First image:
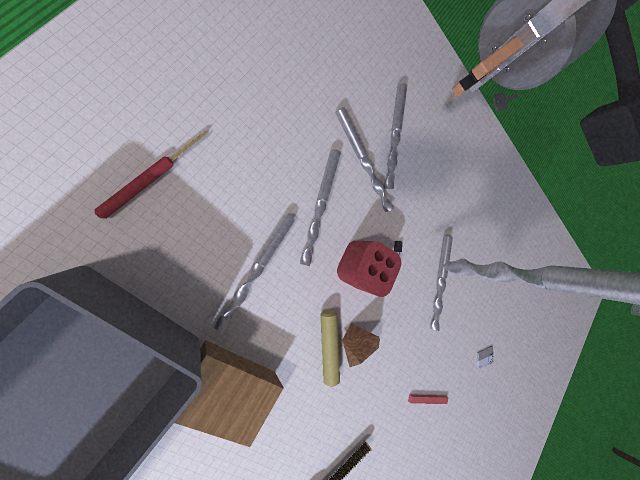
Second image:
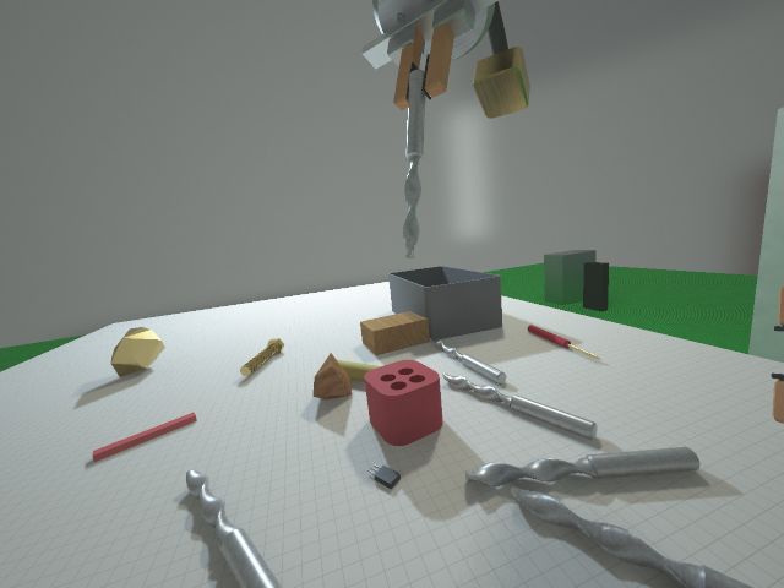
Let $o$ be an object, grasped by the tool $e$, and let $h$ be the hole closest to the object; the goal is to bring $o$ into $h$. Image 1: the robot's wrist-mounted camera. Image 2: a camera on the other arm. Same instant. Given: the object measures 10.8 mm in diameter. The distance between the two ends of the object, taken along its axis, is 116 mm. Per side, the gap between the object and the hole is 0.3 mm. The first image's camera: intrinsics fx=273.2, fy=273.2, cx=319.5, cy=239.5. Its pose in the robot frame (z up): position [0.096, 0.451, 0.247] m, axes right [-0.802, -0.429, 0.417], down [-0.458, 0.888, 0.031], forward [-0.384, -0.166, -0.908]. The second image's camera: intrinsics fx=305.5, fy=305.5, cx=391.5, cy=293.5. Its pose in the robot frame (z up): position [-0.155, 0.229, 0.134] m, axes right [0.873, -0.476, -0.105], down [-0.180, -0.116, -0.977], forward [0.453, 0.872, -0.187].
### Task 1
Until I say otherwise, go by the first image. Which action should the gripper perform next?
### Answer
Swing the object's rear end 12 deg further from the camera, pivoting on its leading end. Shift the object 5 mm further from the camera. Then slide it straight in.
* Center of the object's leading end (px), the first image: [449, 265]
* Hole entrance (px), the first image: [379, 255]
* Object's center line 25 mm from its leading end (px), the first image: [479, 268]
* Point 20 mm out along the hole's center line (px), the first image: [393, 257]
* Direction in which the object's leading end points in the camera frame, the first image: [-0.22, 0.01, 0.98]
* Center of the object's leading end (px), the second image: [409, 257]
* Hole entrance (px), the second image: [417, 378]
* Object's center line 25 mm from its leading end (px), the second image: [411, 218]
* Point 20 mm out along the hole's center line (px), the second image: [414, 351]
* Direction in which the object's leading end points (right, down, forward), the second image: [-0.04, 1.00, 0.04]
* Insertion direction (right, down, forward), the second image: [0.10, 0.98, 0.19]
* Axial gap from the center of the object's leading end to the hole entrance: 83 mm
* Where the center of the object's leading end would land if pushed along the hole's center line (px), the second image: [421, 376]
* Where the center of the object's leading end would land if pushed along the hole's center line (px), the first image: [375, 255]

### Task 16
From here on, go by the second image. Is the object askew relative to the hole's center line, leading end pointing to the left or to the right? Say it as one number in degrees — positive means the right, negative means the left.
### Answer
-8
